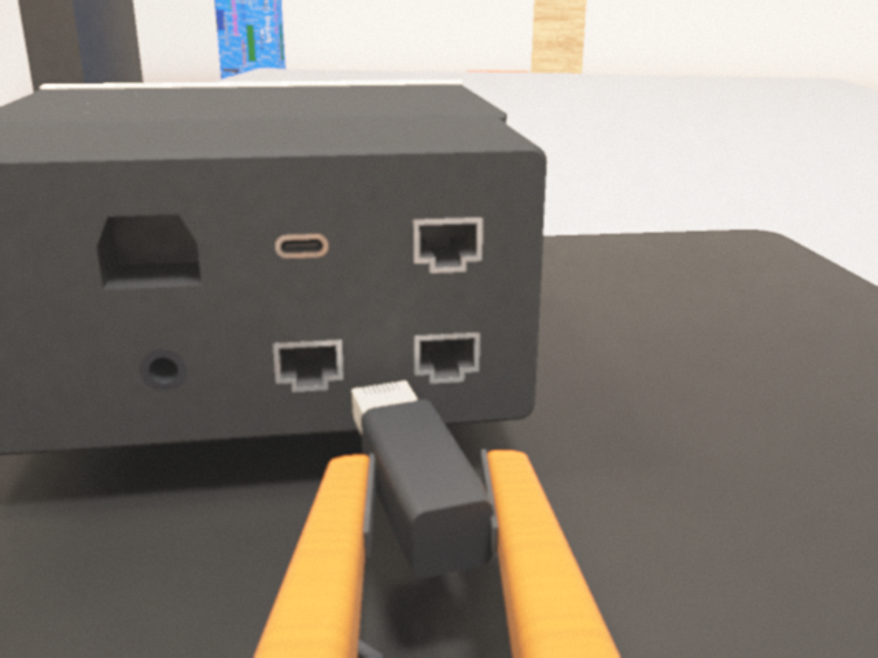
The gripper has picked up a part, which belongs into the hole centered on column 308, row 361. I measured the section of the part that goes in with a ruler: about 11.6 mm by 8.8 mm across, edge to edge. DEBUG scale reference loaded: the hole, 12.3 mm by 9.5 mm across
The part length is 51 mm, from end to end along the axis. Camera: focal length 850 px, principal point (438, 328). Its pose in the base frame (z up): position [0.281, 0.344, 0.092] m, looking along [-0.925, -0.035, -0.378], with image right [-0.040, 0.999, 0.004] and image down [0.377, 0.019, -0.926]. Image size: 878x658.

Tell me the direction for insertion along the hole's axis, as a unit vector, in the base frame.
[-0.98, -0.19, 0.00]

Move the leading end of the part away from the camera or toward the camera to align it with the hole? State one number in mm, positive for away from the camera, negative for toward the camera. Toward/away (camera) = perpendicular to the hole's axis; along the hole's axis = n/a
-7.1

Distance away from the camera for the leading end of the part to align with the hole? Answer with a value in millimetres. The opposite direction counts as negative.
-7.1

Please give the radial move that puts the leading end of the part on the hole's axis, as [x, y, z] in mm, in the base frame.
[2.7, -14.2, 6.2]

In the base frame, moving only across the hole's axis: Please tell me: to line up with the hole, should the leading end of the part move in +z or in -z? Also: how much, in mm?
+z, 6.2 mm

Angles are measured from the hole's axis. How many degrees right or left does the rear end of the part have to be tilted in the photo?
8° left.

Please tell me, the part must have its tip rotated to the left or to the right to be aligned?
To the right.

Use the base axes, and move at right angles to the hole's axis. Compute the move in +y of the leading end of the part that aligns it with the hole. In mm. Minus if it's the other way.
-14.2
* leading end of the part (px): (379, 398)
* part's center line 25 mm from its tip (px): (410, 457)
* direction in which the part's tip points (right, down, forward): [-0.29, -0.37, 0.88]
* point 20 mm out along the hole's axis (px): (309, 404)
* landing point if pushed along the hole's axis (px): (376, 383)
